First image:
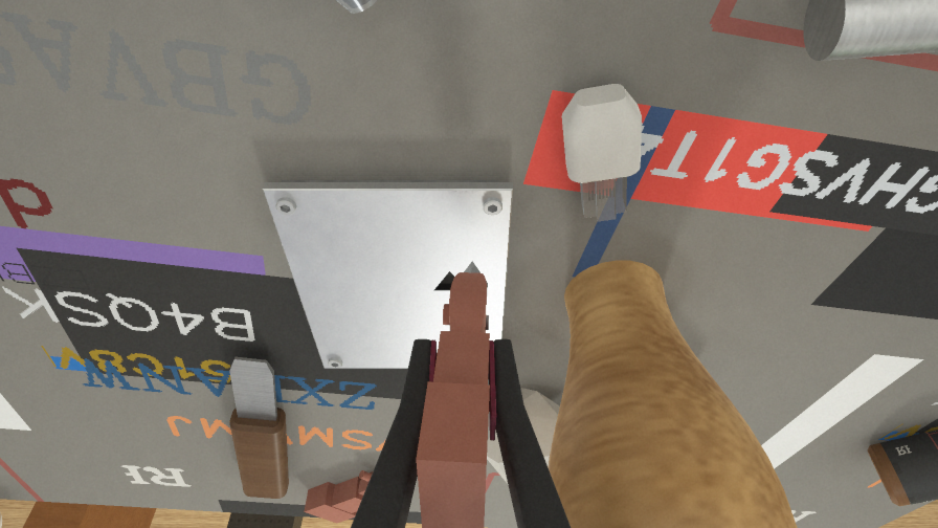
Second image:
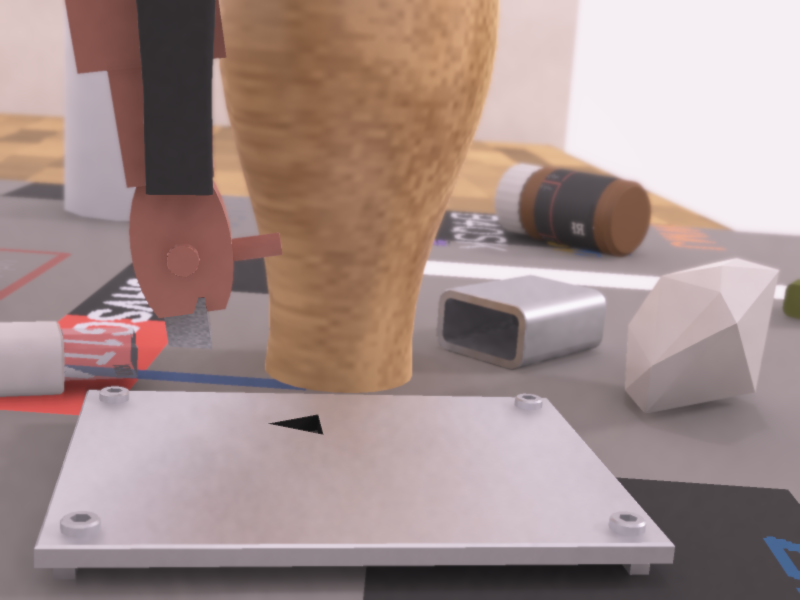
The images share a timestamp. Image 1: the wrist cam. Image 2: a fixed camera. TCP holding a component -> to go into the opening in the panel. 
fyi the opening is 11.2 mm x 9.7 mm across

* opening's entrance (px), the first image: [450, 284]
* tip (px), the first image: [472, 274]
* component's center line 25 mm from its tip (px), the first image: [466, 336]
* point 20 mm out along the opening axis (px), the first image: [448, 334]
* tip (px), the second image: [197, 342]
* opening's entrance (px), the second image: [303, 424]
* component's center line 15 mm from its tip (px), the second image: [185, 263]
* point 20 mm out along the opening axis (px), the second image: [308, 317]
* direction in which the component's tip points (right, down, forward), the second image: [0.09, 0.95, 0.31]
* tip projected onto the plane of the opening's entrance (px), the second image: [195, 409]
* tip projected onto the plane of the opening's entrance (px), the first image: [472, 242]

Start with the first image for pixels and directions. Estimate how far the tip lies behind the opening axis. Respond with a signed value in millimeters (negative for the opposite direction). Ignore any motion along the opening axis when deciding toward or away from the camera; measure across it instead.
-19

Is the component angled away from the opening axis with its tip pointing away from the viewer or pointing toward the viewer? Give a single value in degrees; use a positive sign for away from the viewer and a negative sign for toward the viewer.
+9.7

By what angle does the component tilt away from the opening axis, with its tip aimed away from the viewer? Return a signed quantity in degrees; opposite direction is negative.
+9.7

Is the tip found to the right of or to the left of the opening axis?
right

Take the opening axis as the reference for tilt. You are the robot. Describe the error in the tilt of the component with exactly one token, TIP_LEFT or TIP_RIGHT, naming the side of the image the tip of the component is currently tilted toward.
TIP_RIGHT

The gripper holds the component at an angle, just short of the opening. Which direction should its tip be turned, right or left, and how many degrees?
Left, 3.7 degrees
